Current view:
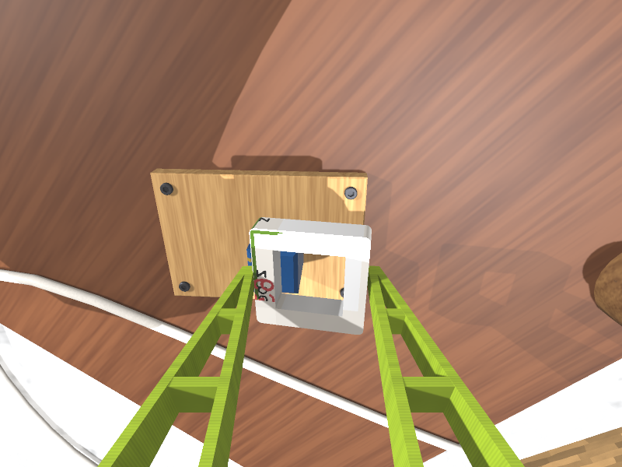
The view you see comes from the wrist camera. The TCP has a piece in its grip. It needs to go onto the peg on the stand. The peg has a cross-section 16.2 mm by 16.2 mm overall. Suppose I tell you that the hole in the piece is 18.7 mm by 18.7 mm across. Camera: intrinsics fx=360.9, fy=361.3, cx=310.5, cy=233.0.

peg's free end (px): (272, 274)
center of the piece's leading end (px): (313, 269)
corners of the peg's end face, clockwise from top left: (250, 254), (293, 256), (294, 292), (253, 290)
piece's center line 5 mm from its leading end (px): (310, 279)
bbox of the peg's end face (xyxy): [250, 254, 294, 292]
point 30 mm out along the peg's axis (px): (253, 340)
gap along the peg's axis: 10.6 mm
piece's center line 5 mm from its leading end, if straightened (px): (312, 279)
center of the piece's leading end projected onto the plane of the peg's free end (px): (315, 251)

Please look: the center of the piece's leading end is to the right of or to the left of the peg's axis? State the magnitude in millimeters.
11.6 mm right

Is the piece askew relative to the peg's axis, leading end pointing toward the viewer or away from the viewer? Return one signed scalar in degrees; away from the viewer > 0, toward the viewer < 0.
-2

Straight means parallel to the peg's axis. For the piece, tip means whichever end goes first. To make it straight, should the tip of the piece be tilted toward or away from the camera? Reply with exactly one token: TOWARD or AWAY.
AWAY

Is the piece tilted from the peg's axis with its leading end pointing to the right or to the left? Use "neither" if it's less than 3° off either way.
right

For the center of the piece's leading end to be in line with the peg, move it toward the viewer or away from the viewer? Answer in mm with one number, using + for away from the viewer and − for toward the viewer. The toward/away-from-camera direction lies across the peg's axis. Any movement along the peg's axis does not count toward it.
+11.3

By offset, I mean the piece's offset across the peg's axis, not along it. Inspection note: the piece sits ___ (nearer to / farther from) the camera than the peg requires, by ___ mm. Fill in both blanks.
Nearer to, 11.3 mm

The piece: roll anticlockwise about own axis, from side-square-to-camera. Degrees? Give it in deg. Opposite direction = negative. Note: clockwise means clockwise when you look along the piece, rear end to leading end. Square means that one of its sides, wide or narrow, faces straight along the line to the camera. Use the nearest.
+15
